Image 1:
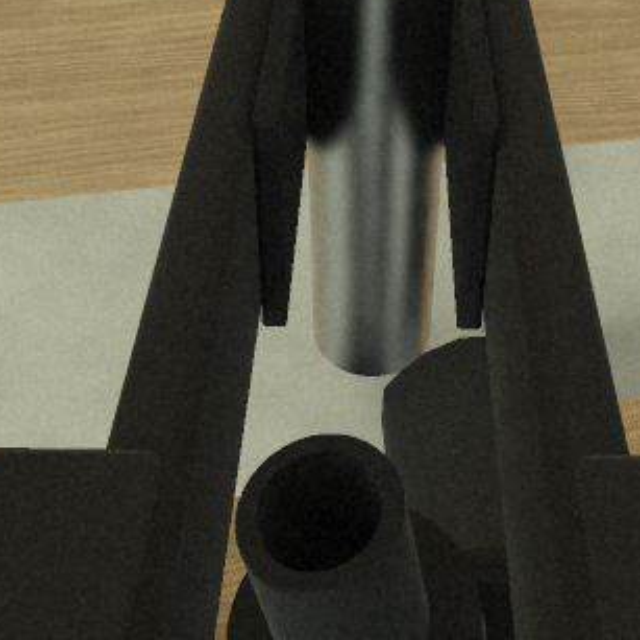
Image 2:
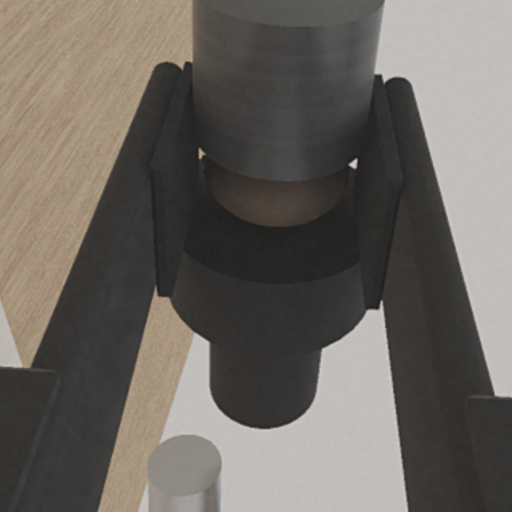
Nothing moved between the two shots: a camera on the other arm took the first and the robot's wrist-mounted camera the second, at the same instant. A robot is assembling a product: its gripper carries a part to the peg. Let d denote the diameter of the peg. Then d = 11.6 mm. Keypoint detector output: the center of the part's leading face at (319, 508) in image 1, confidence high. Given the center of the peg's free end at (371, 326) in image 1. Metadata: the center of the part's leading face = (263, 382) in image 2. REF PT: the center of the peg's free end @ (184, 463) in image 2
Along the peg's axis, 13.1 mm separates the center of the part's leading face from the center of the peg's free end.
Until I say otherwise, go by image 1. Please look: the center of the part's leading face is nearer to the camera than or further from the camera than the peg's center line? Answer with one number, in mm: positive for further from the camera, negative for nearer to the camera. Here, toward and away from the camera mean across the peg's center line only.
-11.4
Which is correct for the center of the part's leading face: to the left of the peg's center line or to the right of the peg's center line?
left
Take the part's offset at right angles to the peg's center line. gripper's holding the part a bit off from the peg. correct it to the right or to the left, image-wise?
to the right
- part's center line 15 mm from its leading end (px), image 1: (342, 586)
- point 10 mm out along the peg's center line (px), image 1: (370, 387)
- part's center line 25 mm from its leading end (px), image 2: (271, 262)
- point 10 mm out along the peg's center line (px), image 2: (184, 416)
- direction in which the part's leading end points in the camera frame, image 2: [-0.06, 0.85, 0.53]
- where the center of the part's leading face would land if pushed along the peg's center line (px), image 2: (260, 443)
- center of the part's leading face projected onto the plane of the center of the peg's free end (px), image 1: (316, 430)
